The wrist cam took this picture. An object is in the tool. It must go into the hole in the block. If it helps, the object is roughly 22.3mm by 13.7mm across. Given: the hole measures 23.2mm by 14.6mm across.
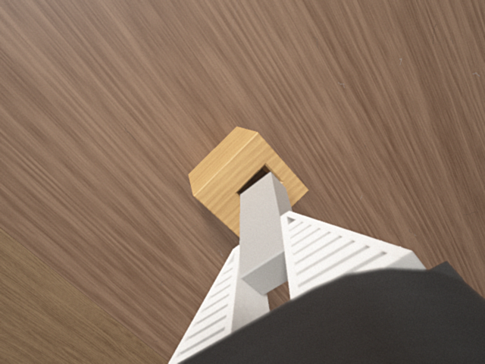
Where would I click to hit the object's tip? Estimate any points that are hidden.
(262, 190)

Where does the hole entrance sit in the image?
(259, 187)

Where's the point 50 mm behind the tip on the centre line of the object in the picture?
(270, 251)

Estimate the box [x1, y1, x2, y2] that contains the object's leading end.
[241, 172, 284, 208]

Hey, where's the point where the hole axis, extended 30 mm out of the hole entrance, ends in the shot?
(277, 204)

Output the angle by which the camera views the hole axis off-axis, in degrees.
23.1°

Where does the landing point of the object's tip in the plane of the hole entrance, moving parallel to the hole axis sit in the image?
(260, 188)

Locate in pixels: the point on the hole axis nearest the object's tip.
(261, 189)

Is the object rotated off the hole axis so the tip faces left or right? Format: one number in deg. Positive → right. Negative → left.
13.1

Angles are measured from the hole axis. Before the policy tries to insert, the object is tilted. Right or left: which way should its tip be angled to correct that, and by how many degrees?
Left, 13.1 degrees

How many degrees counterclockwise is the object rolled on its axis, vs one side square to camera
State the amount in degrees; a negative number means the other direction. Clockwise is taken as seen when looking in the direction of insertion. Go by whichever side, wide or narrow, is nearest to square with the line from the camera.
33.0

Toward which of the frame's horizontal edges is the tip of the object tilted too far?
Toward the top edge

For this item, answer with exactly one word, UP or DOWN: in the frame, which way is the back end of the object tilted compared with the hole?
DOWN

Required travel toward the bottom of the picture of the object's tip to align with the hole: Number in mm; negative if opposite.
-0.7
